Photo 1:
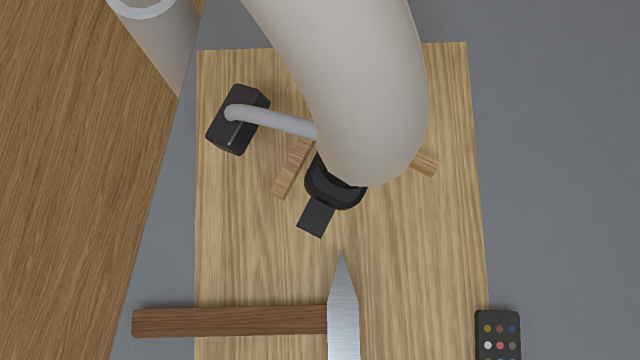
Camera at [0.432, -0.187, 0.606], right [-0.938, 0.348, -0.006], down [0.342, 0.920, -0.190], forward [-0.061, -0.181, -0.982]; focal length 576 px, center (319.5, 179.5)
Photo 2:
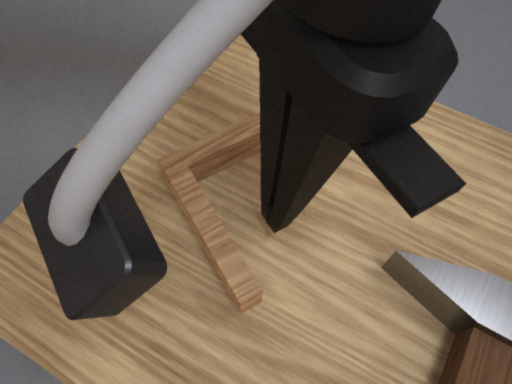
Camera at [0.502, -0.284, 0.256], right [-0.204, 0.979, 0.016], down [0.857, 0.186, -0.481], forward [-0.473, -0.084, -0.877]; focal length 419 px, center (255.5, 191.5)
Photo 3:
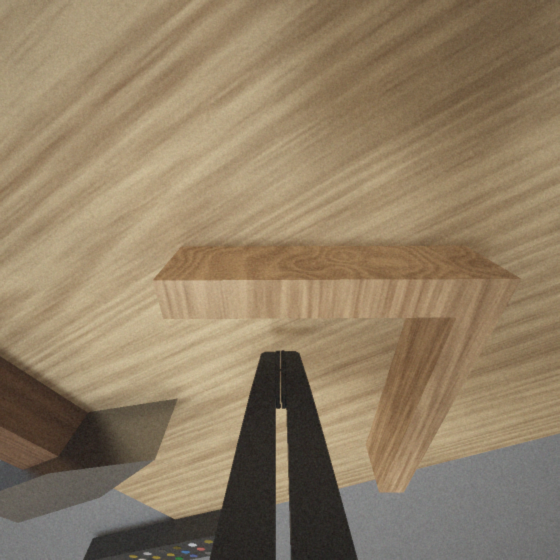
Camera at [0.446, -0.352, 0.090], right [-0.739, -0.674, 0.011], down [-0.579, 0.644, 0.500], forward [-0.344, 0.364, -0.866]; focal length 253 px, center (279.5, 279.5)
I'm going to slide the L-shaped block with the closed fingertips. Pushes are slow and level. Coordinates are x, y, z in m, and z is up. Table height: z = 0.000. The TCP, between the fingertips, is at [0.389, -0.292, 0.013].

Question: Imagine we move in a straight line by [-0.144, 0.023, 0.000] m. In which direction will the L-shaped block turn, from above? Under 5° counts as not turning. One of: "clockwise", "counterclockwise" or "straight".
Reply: counterclockwise

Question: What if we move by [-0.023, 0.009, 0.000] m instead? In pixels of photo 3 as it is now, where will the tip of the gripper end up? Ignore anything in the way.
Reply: [303, 389]

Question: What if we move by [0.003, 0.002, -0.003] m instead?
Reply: [273, 351]

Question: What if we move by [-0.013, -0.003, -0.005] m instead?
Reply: [306, 359]

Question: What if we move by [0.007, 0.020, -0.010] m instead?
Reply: [241, 355]
